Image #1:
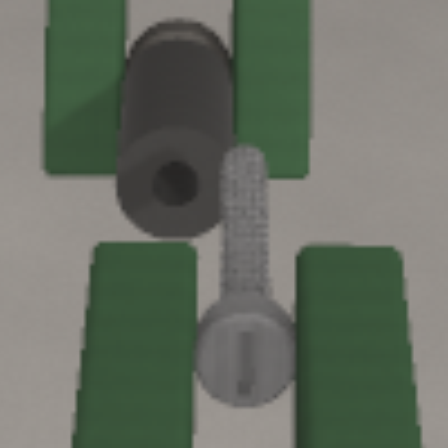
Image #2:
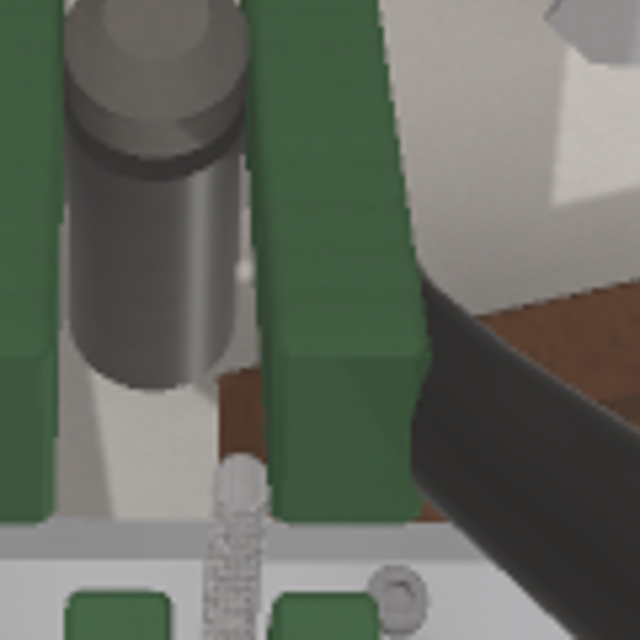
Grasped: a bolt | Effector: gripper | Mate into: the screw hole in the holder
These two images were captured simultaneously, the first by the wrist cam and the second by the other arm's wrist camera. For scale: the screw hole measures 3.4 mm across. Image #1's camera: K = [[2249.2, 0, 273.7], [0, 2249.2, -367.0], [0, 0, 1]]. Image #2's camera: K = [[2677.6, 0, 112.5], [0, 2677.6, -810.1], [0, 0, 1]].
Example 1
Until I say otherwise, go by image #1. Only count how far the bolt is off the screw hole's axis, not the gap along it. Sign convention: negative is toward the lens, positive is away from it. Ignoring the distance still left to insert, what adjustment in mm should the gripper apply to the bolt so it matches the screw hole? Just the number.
4.6

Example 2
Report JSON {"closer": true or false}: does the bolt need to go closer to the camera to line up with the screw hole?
{"closer": false}

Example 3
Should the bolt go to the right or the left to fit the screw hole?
It should go to the left.
